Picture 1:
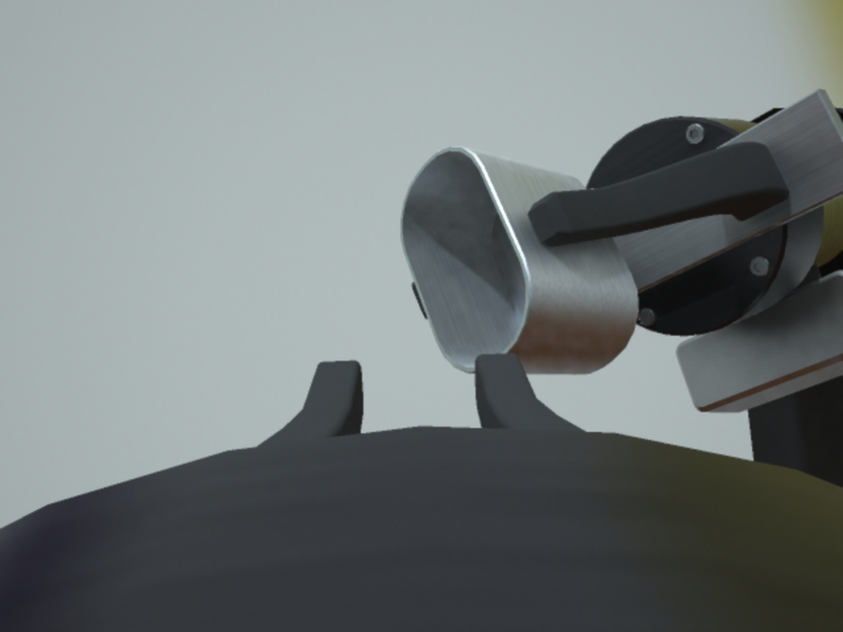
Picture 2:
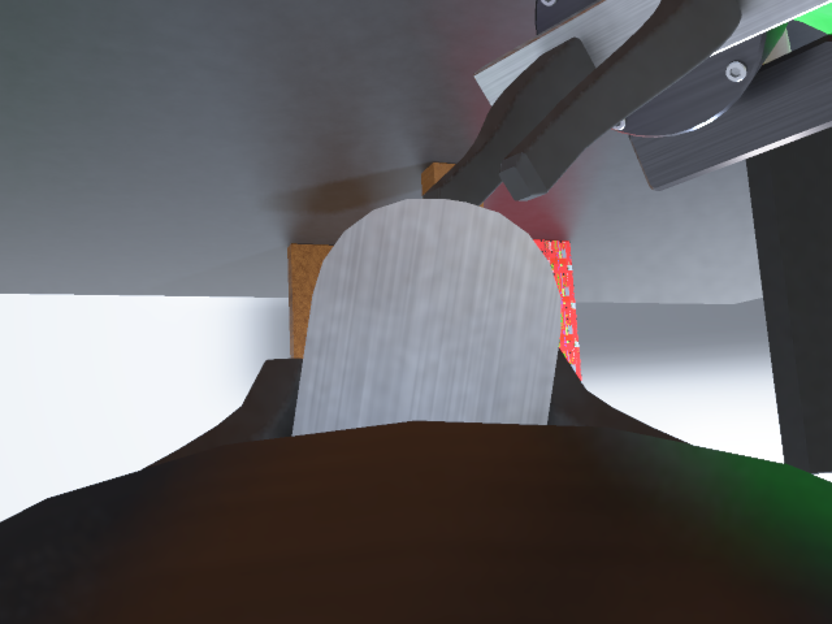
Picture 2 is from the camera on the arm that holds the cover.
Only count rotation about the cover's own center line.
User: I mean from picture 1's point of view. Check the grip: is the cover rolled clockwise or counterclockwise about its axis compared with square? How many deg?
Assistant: Counterclockwise, 11.0°

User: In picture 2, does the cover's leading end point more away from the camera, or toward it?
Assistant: Away

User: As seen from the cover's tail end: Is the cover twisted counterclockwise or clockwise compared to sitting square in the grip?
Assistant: Clockwise

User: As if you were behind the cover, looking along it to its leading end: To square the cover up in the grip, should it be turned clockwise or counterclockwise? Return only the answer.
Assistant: Counterclockwise

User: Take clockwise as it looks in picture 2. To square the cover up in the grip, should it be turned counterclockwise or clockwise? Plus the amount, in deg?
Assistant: Counterclockwise, 11.0°
